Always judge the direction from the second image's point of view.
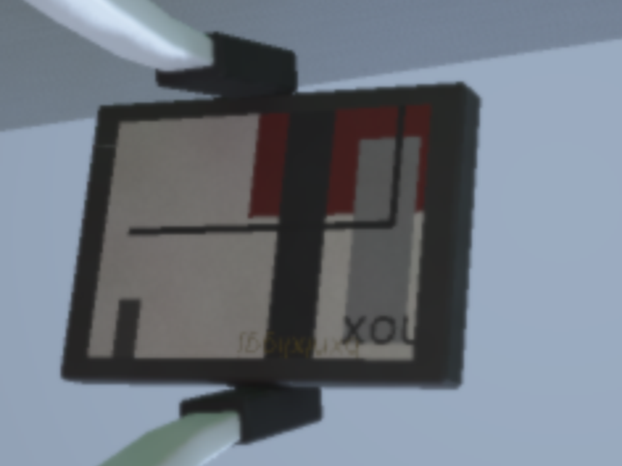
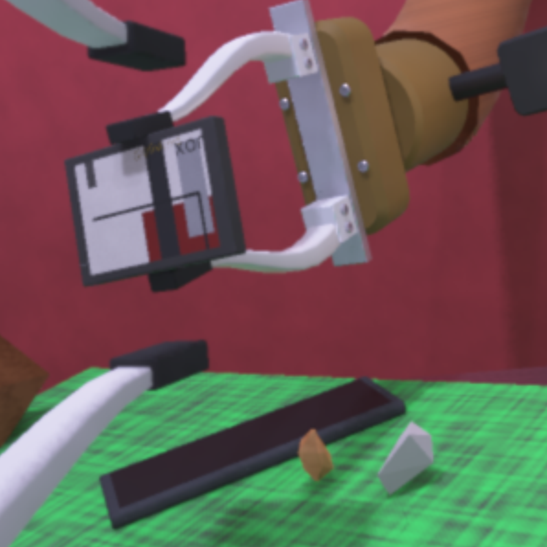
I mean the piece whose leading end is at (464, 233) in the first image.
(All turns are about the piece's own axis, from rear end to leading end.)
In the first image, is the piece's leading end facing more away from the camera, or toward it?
toward
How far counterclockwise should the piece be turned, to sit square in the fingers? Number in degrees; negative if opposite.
14
